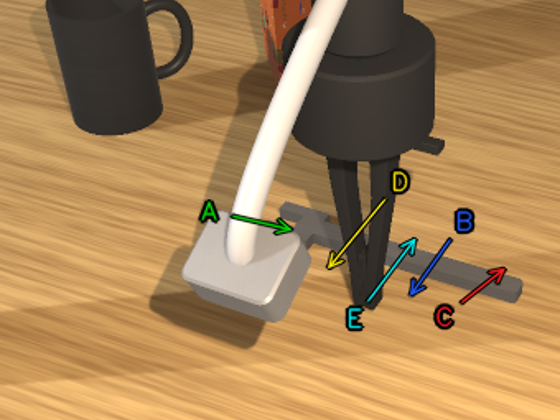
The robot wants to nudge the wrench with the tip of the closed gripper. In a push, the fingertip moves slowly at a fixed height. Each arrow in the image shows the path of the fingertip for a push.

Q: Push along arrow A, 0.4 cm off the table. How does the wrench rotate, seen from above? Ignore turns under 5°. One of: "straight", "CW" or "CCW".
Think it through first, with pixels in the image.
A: The push goes from [232, 216] to [290, 229].
In the image, it goes mostly right.
The center of mass is at [381, 250].
The push's line passes through the center of mass.
Pushing right, through the center of mass, slides it with almost no turn.
Answer: straight
